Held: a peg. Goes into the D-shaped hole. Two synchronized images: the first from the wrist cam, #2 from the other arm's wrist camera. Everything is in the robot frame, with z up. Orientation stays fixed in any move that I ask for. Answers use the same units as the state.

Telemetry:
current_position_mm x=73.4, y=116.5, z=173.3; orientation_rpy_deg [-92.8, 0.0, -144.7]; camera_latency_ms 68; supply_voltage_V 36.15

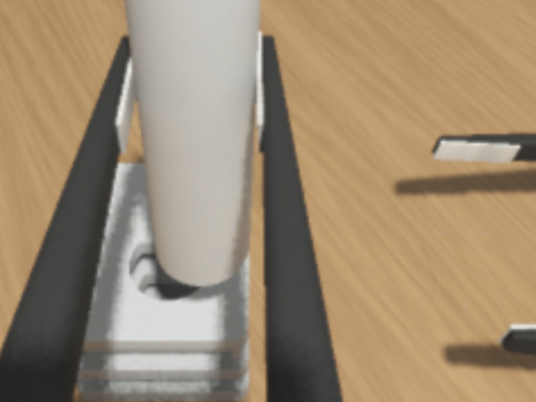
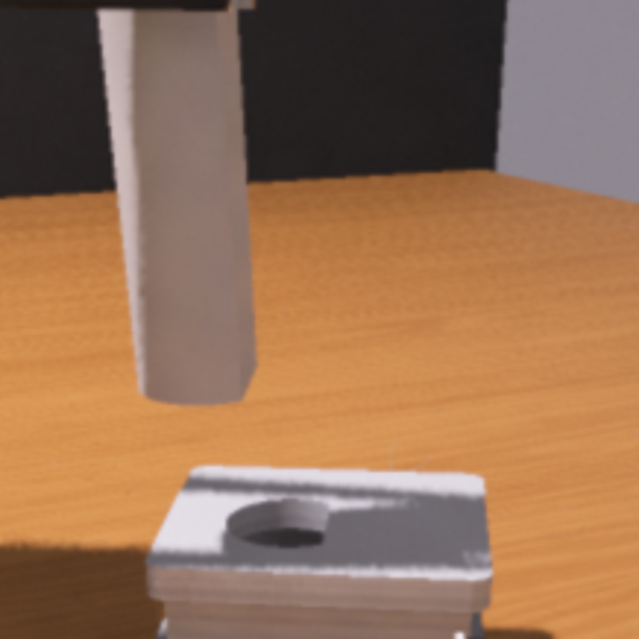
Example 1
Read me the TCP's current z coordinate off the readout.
173.3

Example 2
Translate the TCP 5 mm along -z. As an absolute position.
x=73.4, y=116.5, z=168.3
